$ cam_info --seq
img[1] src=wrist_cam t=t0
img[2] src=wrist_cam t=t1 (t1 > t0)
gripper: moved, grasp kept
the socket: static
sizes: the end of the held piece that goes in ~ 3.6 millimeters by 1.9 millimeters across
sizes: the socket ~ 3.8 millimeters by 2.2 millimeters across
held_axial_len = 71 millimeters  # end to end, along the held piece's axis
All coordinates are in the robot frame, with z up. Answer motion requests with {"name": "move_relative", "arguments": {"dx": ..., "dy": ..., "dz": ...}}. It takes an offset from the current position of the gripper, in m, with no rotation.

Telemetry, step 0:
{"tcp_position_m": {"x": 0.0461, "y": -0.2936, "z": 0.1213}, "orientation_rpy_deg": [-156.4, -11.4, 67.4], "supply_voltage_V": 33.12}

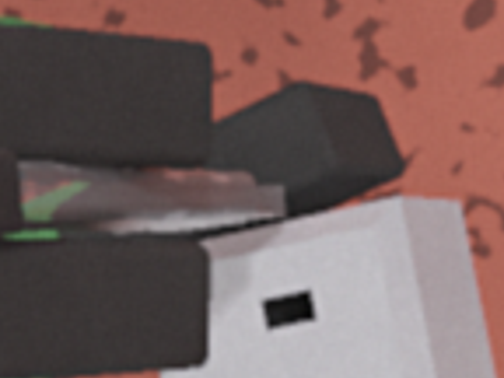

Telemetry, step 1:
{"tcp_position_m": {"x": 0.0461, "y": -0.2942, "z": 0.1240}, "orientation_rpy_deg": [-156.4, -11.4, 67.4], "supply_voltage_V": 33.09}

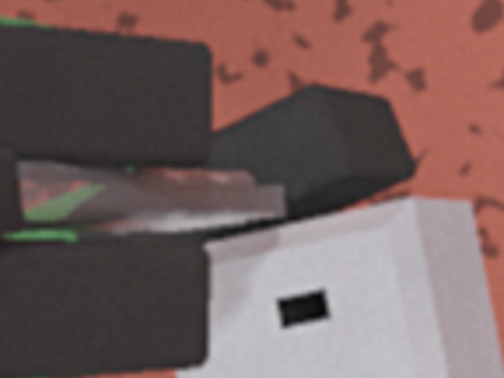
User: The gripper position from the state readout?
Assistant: {"x": 0.0461, "y": -0.2942, "z": 0.1240}
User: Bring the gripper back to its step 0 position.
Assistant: {"name": "move_relative", "arguments": {"dx": 0.0000, "dy": 0.0006, "dz": -0.0027}}
